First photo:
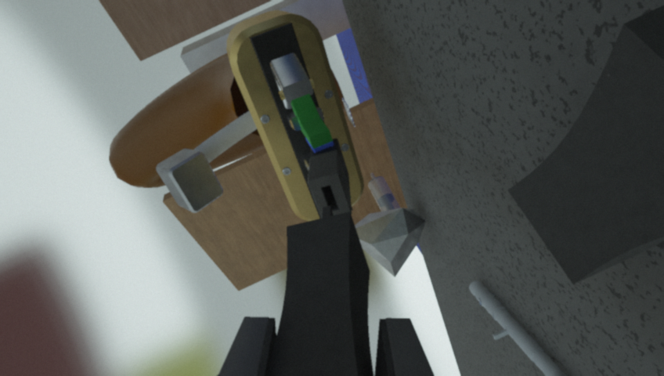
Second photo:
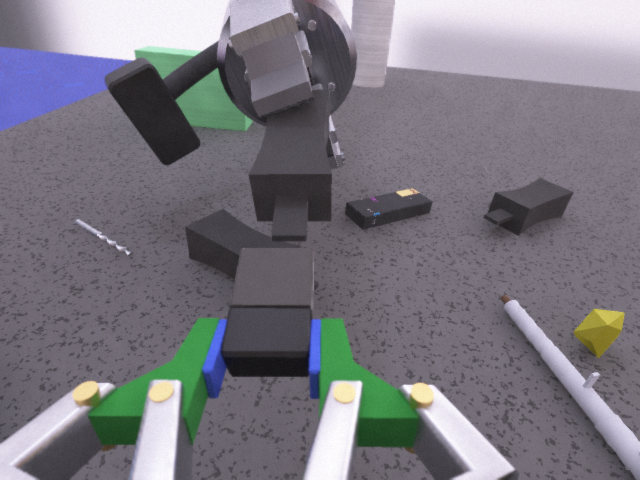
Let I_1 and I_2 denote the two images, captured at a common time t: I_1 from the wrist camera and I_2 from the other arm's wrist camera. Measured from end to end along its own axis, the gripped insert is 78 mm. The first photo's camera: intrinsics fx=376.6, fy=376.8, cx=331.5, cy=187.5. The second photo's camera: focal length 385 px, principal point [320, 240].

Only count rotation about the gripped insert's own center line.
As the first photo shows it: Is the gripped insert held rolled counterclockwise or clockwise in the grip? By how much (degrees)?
17.3° counterclockwise
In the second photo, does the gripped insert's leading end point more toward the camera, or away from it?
toward
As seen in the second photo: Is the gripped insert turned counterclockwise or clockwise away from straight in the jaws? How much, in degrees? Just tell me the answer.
17.3° clockwise
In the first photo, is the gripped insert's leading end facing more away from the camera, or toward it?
away
